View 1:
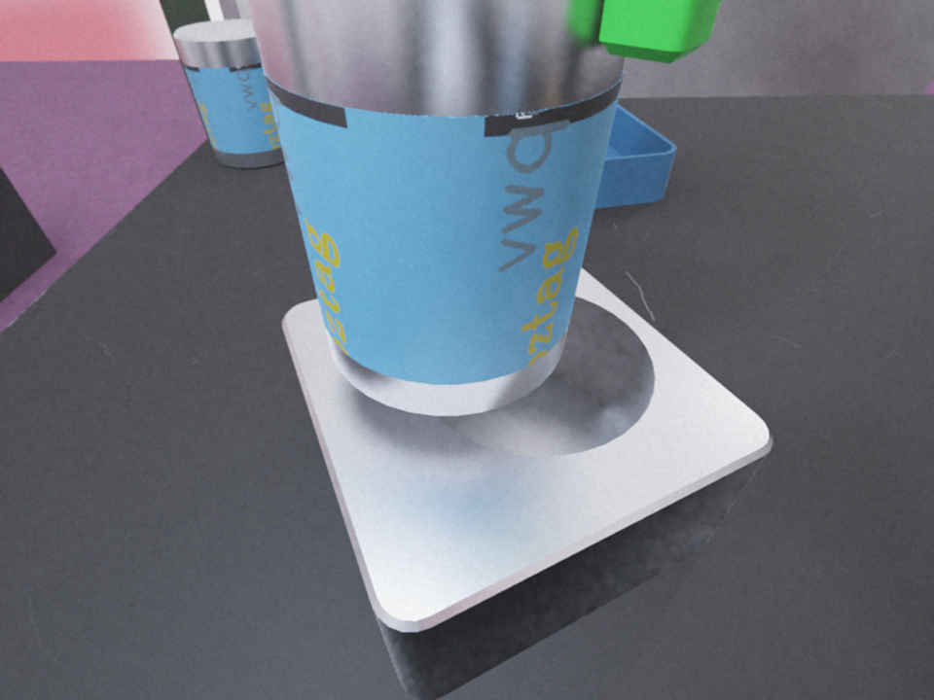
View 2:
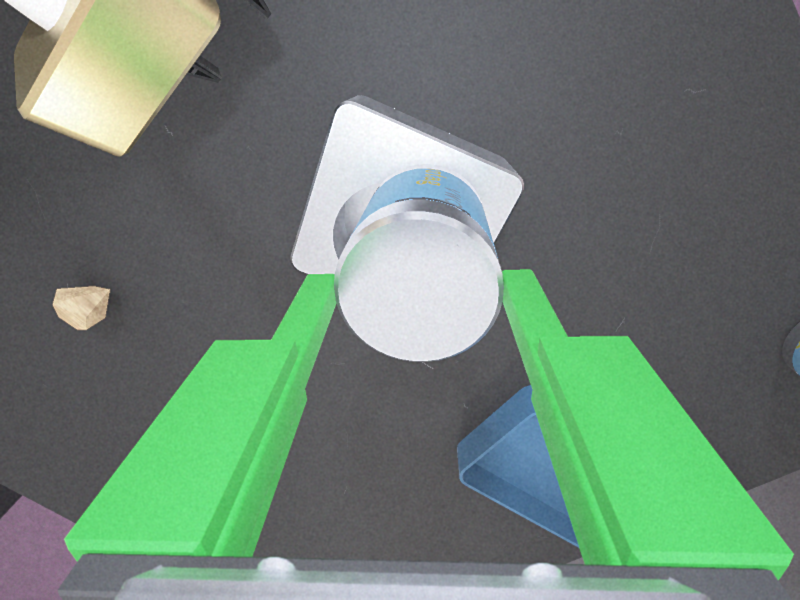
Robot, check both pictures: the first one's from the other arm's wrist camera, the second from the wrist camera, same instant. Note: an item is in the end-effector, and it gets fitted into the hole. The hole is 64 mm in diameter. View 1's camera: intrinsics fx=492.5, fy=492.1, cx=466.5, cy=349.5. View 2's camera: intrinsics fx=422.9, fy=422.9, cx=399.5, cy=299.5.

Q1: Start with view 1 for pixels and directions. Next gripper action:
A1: Move the item 22.4 mm right and 1.8 mm towards the camera. Then push it straight in.
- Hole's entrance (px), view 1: [531, 357]
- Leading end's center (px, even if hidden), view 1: [447, 329]
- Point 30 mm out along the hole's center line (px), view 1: [541, 261]
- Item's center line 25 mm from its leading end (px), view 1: [447, 247]
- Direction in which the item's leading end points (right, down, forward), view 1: [-0.02, 0.72, 0.69]
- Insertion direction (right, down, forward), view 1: [0.01, 0.74, 0.68]
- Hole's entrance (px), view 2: [390, 241]
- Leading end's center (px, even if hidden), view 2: [425, 223]
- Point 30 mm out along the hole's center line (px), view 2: [386, 263]
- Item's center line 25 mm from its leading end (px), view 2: [423, 240]
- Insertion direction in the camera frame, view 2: [0.05, -0.48, 0.88]
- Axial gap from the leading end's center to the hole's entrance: 7.4 mm
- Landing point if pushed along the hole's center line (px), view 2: [425, 218]
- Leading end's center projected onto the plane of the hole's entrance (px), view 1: [448, 350]

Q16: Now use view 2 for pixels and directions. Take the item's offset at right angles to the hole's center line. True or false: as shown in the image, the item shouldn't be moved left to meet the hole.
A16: False

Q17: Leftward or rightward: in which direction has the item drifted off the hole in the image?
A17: Rightward
